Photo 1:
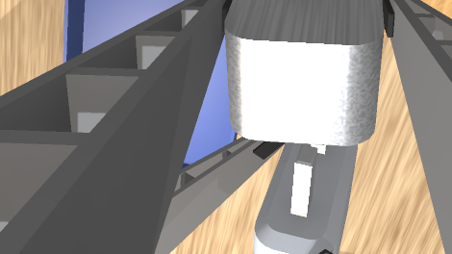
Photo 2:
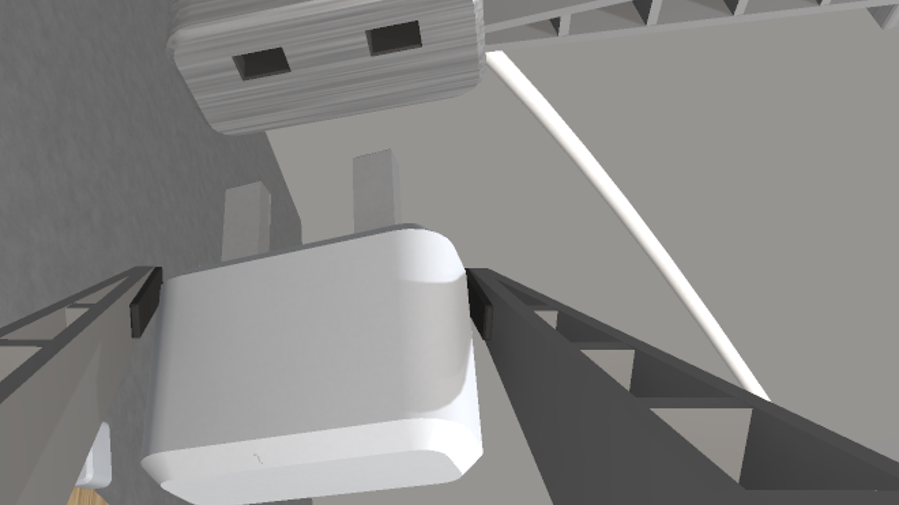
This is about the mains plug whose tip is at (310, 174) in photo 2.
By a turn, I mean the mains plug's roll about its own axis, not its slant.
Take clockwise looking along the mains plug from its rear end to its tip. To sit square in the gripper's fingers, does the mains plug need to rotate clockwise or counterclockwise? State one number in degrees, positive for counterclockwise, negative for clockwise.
-22
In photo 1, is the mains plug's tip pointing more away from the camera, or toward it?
Toward
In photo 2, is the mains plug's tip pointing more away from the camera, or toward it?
Away
